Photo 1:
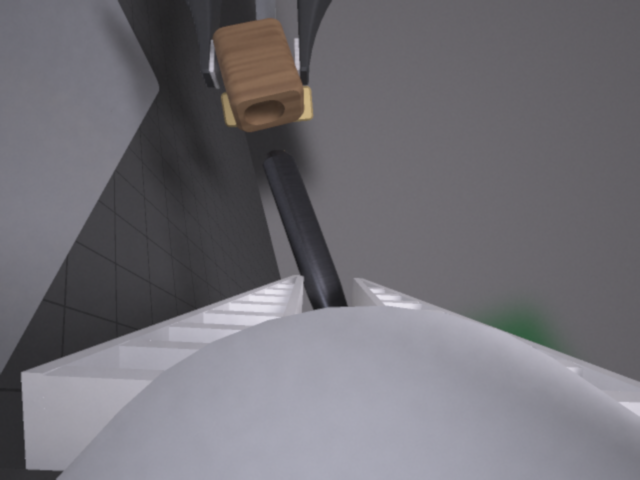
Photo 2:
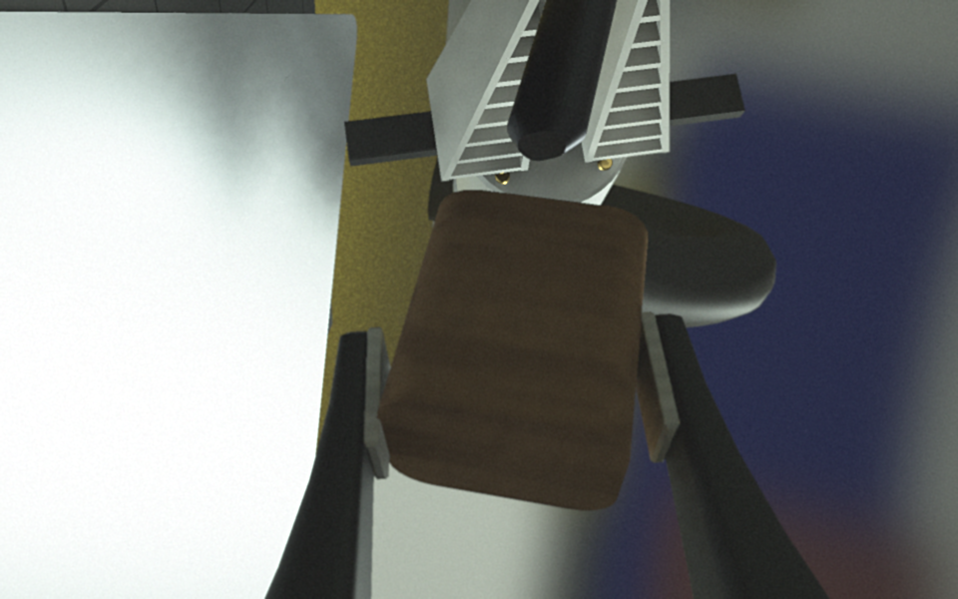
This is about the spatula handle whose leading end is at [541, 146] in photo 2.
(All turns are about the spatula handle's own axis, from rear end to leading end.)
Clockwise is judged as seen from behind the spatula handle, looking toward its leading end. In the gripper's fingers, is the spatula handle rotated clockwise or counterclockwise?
Clockwise
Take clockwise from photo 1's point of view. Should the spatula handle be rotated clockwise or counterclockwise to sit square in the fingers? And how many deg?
Counterclockwise, 29°
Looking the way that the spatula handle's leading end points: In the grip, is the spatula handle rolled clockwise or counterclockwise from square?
Clockwise
